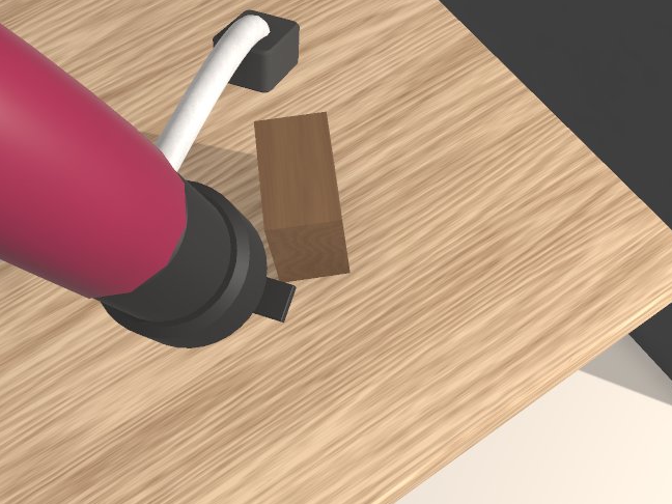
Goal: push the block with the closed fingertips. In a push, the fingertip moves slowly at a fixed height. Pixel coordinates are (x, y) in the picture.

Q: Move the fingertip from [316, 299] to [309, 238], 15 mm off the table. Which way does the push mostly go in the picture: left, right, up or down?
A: up

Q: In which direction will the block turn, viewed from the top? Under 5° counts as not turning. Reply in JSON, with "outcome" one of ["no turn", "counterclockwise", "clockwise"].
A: {"outcome": "no turn"}
